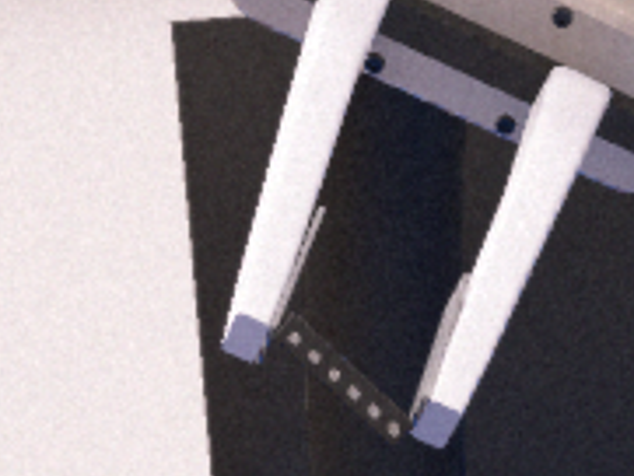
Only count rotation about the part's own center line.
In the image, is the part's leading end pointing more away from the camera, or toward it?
Toward

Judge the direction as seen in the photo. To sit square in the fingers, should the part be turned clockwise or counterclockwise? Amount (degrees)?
18° counterclockwise

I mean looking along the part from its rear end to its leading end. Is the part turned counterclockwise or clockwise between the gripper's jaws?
Counterclockwise

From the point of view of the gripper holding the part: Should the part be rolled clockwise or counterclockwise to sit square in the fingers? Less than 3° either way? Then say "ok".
Clockwise
